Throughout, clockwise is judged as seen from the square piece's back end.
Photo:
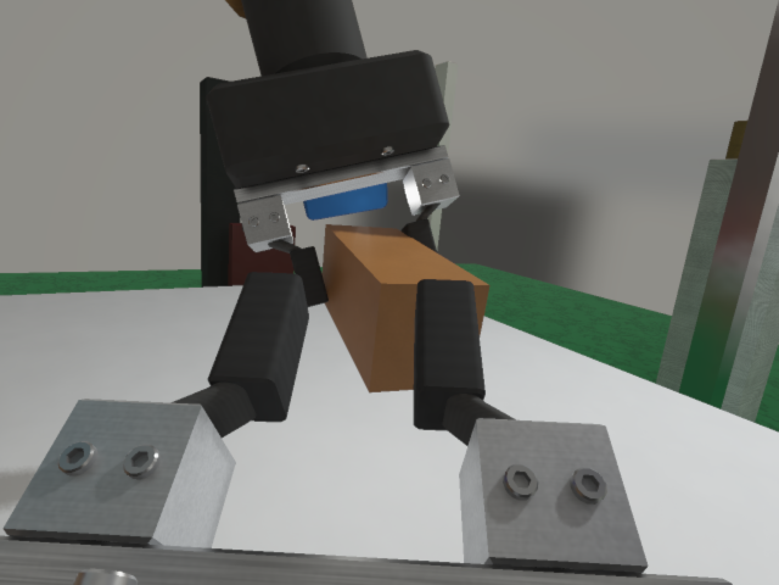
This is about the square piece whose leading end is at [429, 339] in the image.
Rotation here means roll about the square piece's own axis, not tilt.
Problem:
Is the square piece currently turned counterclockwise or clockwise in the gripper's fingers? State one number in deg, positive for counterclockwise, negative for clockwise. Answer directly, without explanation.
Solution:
17
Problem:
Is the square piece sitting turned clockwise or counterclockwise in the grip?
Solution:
Counterclockwise
